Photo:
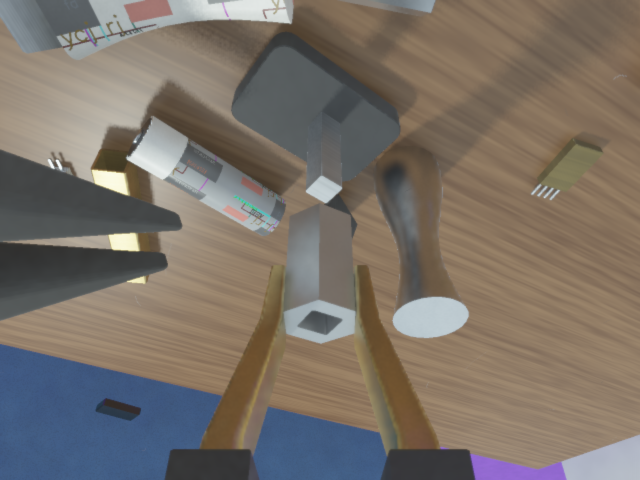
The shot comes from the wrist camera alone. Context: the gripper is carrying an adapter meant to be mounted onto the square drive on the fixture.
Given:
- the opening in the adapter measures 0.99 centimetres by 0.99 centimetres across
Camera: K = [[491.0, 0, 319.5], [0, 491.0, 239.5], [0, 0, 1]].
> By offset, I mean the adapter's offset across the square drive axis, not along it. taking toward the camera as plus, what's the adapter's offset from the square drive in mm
-1.6 mm

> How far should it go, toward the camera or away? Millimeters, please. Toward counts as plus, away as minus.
+1.6 mm

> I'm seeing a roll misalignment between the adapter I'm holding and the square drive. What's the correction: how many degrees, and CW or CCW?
9.0° CW

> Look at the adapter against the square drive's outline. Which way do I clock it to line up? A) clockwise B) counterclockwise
A

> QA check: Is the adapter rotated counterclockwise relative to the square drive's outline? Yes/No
Yes

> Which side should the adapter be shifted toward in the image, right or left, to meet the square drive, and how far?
Right, 1.1 mm

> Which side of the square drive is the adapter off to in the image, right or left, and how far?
Left, 1.1 mm

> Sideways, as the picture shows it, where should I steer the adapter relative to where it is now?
Further right
